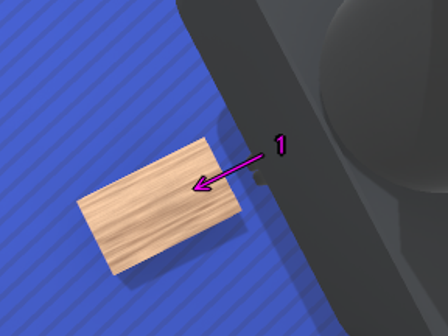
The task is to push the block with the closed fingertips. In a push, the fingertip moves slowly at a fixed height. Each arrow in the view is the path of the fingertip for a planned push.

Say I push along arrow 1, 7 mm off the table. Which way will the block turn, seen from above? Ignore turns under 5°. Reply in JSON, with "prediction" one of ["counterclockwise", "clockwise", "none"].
{"prediction": "none"}

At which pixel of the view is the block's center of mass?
(156, 208)

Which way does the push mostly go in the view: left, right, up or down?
left

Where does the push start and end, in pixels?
From (261, 155) to (195, 188)
